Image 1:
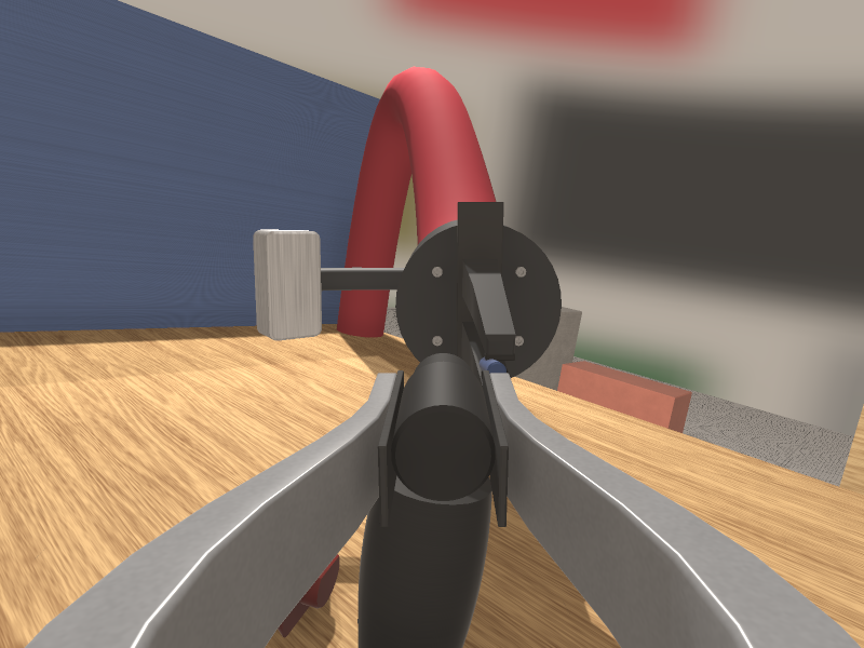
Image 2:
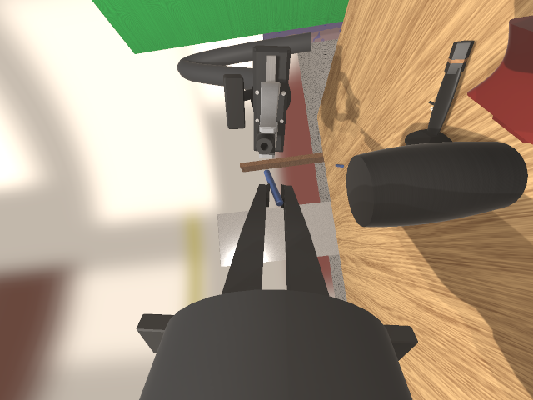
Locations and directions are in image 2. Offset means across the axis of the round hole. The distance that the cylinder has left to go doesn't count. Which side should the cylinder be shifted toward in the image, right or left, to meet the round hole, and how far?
Left, 3.5 mm
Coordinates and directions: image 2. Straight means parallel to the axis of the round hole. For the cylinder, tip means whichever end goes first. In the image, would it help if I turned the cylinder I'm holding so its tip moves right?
Yes
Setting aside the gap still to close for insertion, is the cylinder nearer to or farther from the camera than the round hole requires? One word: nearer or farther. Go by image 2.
farther
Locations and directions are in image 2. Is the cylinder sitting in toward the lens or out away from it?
out
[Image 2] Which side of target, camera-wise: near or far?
Far.
